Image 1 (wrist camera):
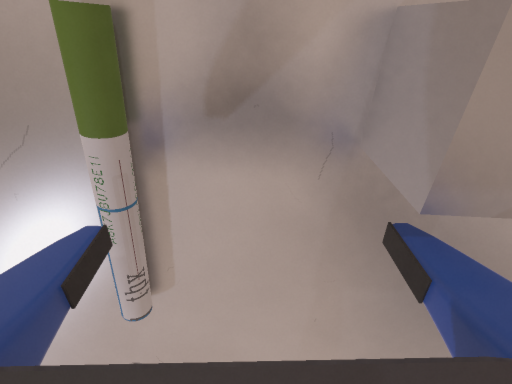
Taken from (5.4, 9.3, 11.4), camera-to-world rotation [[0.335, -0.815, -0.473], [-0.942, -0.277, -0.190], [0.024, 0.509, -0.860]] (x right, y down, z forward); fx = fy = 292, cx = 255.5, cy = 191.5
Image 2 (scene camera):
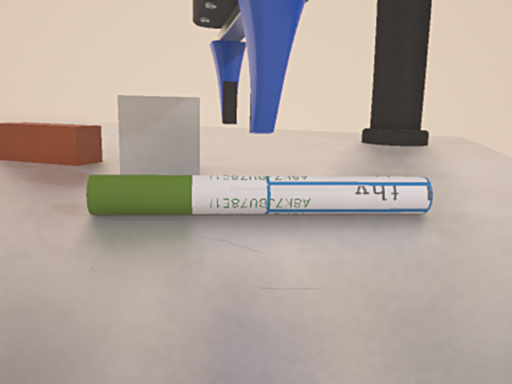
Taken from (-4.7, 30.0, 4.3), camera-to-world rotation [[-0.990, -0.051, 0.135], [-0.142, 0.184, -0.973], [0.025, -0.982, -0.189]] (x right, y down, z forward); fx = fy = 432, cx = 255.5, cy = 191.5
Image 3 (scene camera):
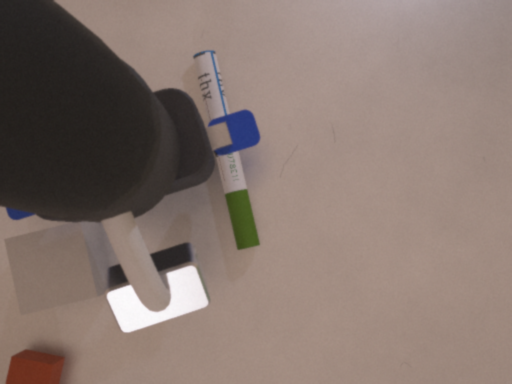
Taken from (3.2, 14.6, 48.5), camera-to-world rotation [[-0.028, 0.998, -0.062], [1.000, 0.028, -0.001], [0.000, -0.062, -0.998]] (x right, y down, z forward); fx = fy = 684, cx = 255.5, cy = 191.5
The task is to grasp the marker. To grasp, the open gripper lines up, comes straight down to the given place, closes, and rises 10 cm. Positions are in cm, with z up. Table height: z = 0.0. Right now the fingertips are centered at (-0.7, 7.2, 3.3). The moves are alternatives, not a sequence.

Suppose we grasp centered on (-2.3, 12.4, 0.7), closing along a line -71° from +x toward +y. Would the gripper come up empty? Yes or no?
No

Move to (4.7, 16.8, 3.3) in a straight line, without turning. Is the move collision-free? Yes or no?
No

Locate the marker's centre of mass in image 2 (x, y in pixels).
(264, 194)

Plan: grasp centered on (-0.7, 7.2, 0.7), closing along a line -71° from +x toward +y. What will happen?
A finger hits the marker on the way in.

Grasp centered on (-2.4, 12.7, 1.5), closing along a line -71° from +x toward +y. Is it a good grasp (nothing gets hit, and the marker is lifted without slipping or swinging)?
No

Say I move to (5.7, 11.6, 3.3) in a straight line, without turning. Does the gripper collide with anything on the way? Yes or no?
Yes

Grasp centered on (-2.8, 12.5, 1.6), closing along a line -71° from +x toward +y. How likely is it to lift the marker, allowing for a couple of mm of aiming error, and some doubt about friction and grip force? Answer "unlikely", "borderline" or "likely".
unlikely

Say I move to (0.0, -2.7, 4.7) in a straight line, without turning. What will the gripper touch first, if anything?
Nothing

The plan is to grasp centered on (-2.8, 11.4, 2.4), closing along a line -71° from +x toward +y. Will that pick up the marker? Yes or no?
No

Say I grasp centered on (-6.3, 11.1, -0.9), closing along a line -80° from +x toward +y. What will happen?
A finger hits the table on the way in.

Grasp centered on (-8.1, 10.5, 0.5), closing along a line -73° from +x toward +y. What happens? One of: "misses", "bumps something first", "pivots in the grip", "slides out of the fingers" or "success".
success

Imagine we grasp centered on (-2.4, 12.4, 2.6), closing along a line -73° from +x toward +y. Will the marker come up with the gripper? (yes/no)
no

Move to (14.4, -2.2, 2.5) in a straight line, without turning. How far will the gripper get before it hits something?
About 1.9 cm
